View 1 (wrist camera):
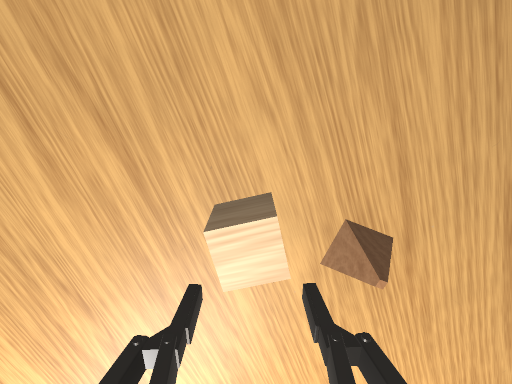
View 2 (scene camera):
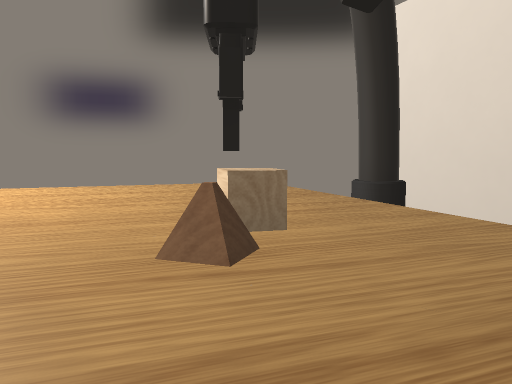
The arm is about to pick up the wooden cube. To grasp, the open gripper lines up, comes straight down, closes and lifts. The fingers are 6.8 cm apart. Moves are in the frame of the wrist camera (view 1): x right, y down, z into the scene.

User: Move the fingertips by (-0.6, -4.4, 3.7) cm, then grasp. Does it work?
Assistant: Yes.

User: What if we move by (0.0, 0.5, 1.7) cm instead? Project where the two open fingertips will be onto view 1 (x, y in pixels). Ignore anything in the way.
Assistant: (207, 288) and (298, 287)

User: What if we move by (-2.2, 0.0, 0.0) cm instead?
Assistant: (169, 291) and (270, 290)

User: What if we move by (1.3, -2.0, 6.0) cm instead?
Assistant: (231, 243) and (304, 242)

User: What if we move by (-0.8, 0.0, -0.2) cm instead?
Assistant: (189, 292) and (290, 291)
